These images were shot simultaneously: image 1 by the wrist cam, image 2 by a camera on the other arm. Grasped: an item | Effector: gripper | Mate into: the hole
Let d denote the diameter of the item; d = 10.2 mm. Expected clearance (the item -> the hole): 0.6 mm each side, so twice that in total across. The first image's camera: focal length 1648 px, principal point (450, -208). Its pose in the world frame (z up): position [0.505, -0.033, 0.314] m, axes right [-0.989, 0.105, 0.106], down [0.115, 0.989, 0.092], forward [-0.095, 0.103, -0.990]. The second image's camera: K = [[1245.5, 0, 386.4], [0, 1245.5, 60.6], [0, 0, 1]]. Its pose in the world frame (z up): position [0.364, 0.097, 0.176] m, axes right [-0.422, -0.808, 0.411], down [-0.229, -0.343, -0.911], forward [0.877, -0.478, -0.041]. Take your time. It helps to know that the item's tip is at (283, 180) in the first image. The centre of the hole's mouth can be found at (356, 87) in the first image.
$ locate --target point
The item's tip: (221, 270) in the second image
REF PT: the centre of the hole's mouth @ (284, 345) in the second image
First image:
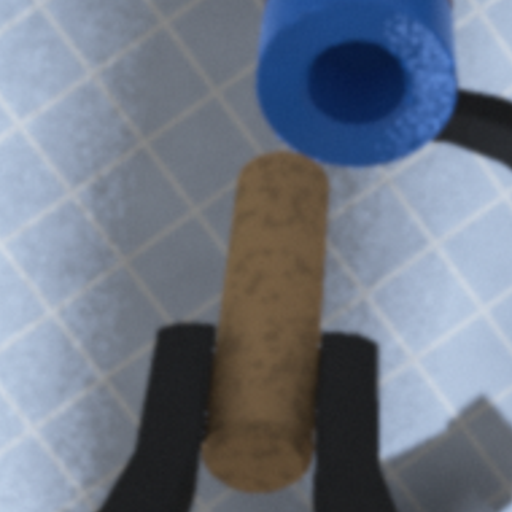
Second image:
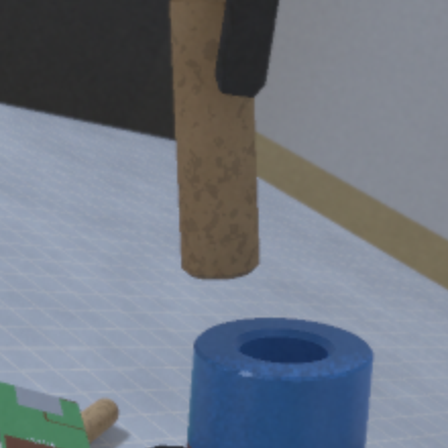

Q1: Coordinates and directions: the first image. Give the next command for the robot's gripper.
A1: Tilt the item's back end 6 degrees to the near side, pivoting on its tip. Move the item 7 mm right and 7 mm to the near side. Then slide it straight in.
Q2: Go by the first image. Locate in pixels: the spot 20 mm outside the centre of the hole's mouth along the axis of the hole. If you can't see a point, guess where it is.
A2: (353, 200)
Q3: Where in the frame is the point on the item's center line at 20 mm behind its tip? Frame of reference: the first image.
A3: (270, 322)
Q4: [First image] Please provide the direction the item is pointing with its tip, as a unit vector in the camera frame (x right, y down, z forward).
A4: [-0.02, -0.51, 0.86]
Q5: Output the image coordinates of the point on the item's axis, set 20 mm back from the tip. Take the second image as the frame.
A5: (215, 120)
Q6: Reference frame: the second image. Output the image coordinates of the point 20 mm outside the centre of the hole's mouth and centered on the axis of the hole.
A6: (296, 192)
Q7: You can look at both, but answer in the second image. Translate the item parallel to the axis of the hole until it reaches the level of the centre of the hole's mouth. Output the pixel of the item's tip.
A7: (216, 327)
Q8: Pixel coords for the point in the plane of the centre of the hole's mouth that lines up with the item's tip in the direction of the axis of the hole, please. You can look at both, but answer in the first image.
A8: (287, 138)
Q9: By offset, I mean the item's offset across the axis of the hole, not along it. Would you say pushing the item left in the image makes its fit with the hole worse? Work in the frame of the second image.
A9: Yes
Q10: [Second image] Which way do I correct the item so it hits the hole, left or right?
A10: right
